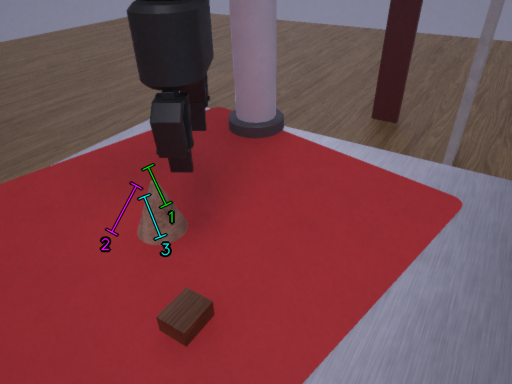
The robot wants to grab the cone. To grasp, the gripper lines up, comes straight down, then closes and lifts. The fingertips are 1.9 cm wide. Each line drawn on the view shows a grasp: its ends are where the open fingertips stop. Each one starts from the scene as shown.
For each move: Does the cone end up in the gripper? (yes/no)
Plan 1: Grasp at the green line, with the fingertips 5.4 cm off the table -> yes
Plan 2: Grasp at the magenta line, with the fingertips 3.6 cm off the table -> no
